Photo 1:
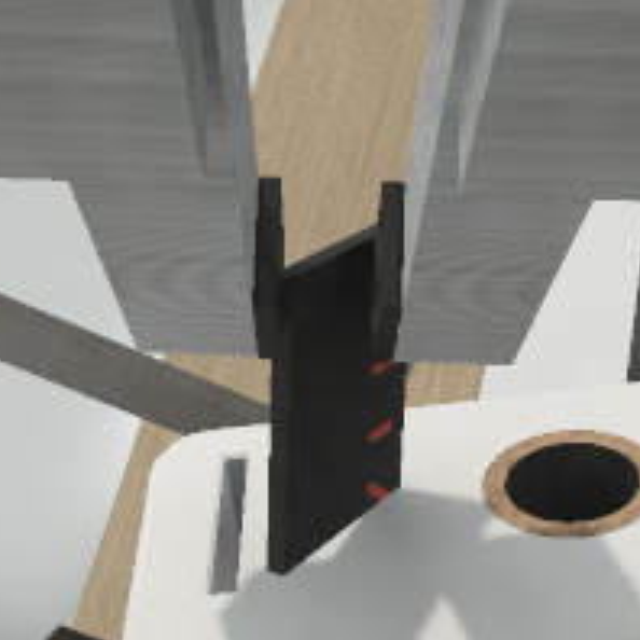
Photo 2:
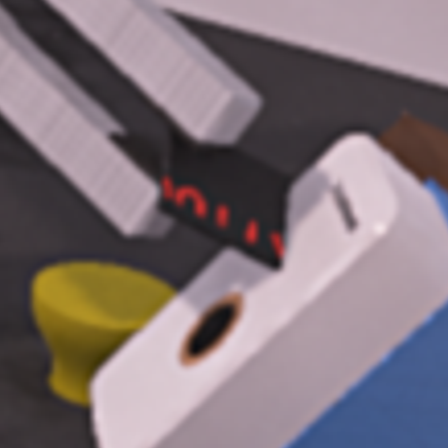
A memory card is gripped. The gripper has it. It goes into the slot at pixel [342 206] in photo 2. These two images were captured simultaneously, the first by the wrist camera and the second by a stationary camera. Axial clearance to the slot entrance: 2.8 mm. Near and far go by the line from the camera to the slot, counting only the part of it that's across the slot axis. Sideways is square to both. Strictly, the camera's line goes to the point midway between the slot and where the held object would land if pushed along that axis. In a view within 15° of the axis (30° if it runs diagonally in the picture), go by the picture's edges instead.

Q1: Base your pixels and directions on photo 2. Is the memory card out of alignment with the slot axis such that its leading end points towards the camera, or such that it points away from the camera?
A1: Away

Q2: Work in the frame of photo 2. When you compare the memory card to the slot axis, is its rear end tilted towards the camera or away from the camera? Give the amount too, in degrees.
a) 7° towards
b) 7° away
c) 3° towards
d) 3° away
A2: a

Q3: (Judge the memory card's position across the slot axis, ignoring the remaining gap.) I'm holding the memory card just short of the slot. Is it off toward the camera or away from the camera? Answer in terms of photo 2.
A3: It's off away from the camera.

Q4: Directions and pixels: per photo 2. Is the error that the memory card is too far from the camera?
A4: Yes

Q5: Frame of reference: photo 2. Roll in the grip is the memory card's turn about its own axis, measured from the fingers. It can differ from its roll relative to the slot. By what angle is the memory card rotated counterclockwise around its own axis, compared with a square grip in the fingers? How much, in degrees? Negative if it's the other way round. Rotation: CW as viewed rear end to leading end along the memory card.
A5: -31

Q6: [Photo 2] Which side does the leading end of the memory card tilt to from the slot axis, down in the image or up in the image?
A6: Up

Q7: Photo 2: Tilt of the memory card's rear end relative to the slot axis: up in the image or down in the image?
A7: Down

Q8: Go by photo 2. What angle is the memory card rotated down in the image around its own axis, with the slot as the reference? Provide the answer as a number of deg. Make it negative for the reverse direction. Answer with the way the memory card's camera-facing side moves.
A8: 31

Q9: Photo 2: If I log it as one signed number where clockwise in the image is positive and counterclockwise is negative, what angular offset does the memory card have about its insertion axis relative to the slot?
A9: 31°
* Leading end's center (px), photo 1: [337, 527]
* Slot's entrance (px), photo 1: [229, 519]
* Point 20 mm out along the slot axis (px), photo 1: [197, 368]
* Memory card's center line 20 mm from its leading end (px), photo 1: [343, 354]
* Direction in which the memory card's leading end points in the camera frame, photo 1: [-0.04, 0.92, 0.38]
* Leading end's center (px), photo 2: [285, 225]
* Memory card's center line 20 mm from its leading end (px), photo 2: [210, 185]
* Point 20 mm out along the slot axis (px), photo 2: [275, 147]
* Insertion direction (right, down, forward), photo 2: [0.76, 0.59, 0.28]
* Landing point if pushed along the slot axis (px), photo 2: [294, 233]
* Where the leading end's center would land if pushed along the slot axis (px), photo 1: [340, 547]

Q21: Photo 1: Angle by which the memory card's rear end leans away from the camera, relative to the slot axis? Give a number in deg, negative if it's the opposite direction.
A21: 8

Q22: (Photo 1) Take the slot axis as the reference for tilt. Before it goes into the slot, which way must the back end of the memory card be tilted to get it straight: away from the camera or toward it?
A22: The back end must be tilted 8° toward the camera.

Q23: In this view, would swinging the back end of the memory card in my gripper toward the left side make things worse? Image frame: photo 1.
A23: No

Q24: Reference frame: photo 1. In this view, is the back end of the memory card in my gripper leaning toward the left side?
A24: No
